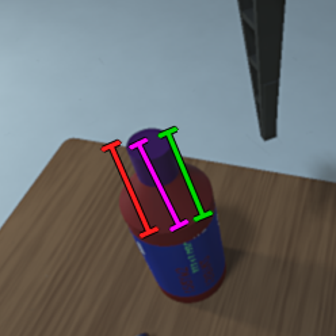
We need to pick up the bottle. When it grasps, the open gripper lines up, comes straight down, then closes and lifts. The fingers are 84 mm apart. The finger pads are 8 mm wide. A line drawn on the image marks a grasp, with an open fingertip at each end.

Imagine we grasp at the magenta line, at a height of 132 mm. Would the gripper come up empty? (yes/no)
no
